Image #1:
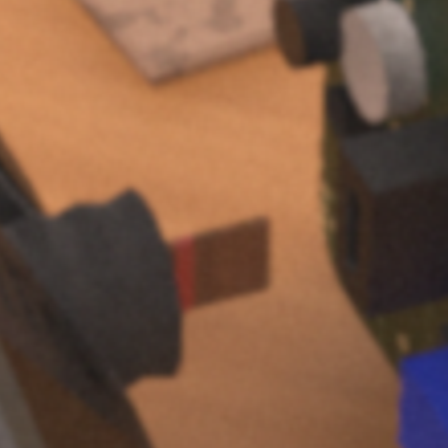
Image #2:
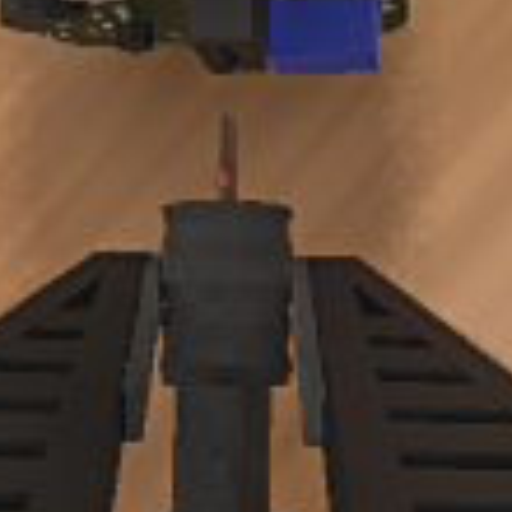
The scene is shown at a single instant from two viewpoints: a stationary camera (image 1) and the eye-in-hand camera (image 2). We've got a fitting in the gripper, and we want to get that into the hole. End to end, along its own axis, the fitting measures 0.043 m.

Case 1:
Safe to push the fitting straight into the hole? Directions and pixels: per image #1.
Yes. It's lined up and straight, so slide it straight in.

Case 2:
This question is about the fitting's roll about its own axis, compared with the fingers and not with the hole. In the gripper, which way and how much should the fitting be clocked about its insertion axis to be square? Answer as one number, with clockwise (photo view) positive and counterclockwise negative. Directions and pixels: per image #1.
11°

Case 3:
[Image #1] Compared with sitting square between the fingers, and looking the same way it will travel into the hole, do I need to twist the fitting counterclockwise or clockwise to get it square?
clockwise

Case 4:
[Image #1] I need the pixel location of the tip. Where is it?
(267, 252)

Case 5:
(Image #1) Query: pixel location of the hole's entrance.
(352, 231)

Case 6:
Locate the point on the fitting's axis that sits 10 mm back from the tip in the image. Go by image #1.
(118, 291)

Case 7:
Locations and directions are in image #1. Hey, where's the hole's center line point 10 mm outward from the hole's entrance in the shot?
(205, 269)

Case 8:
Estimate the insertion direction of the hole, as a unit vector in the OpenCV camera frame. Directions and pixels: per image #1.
[0.92, -0.20, 0.33]

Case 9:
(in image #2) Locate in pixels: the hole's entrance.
(229, 57)

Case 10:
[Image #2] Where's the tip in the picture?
(228, 120)

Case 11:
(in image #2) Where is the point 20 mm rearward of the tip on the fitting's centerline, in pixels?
(225, 351)

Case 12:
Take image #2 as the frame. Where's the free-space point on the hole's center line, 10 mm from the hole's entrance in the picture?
(227, 168)

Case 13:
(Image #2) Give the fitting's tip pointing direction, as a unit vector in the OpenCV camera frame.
[0.01, -0.98, 0.17]

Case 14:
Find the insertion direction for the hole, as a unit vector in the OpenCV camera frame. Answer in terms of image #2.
[0.02, -0.98, 0.18]

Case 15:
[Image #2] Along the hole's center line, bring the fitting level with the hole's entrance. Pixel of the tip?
(229, 57)

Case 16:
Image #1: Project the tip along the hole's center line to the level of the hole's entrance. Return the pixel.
(352, 230)
